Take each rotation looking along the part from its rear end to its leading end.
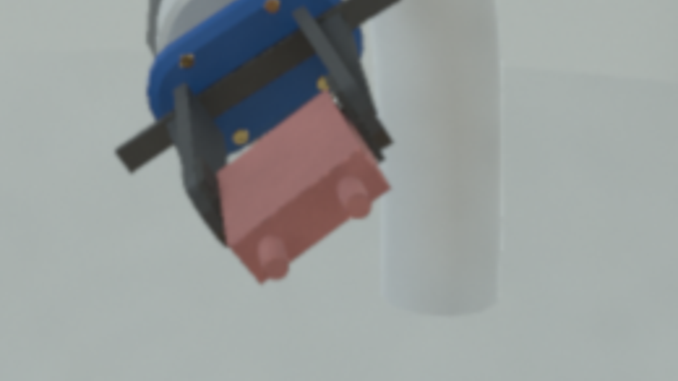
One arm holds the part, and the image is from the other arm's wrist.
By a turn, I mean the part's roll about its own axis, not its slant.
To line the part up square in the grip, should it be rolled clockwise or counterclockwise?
counterclockwise
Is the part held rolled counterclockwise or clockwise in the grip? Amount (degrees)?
clockwise, 5°
